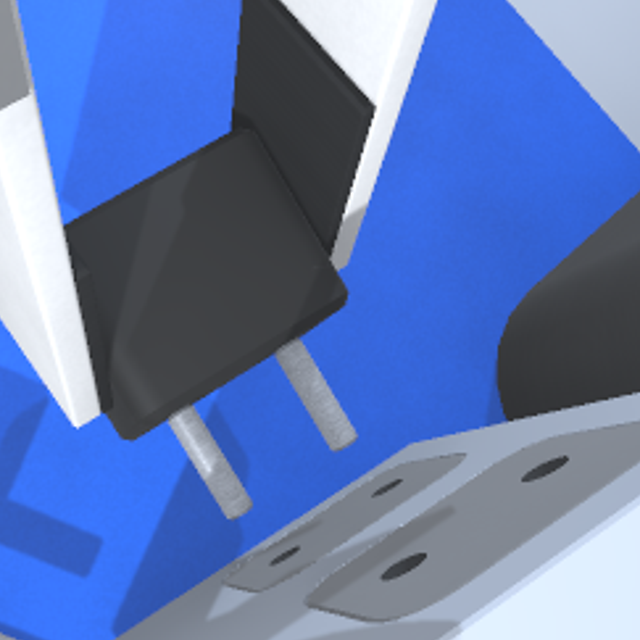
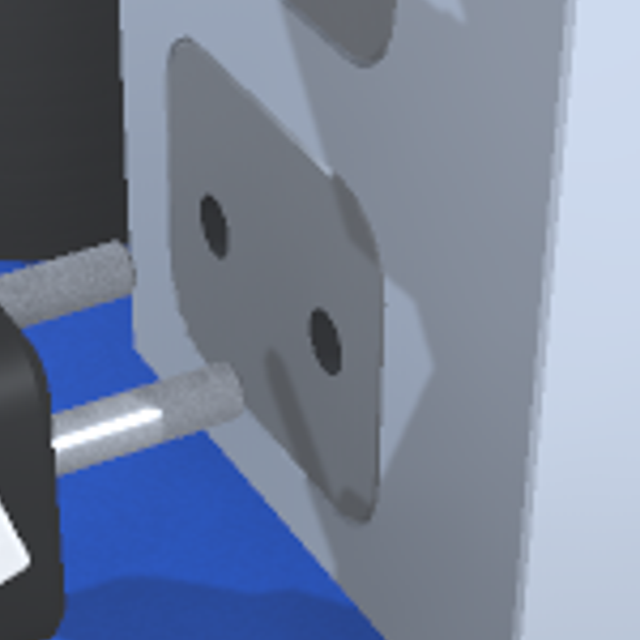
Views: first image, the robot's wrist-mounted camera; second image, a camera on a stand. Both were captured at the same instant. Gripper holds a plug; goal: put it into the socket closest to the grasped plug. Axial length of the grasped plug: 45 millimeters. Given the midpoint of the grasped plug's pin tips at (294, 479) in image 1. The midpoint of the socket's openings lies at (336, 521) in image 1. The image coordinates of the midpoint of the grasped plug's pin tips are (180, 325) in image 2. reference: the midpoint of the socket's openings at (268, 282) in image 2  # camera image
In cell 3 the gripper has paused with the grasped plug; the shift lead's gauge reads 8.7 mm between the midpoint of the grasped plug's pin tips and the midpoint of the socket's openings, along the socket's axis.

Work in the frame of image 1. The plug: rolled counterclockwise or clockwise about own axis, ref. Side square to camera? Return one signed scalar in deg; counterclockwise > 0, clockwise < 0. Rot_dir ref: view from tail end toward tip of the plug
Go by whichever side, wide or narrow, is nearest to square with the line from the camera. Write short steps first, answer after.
Across its tip, its midline runs from (230, 521) to (357, 438)
Square to the camera, that would run from (227, 519) to (363, 437)
So it's rolled about 17° counterclockwise
Final answer: 17
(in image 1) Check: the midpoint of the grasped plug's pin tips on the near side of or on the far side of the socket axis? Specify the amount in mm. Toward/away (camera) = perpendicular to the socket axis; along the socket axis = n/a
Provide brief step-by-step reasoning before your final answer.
Image 1: tip at (294, 479), socket at (336, 521)
Image 2: tip at (180, 325), socket at (268, 282)
Let g be the gap along the axis, d the offset away from image 1's camera, and s the offset to the right in image 1
s ≈ -2.0 mm
In image 1 it looks 8.4 mm out along the axis: 0.98 g + 0.19 d = 8.4
In image 2 it looks 1.1 mm across the axis (down is positive): 0.6 d - 0.8 s = 1.1
Solving: g = 8.7 mm, d = -0.8 mm
Final answer: near side, 0.8 mm
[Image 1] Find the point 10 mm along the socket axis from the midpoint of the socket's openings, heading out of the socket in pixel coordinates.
(301, 464)
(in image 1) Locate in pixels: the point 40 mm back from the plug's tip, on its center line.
(150, 242)
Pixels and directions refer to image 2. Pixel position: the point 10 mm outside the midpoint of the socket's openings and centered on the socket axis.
(152, 317)
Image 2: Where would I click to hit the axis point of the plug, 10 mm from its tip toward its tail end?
(61, 362)
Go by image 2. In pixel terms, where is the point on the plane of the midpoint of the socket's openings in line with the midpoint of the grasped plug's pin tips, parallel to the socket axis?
(281, 294)
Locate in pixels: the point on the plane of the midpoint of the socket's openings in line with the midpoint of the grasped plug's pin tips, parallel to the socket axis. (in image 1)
(324, 529)
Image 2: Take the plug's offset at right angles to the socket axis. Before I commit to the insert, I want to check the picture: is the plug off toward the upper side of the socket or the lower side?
It's off toward the lower side in the picture.
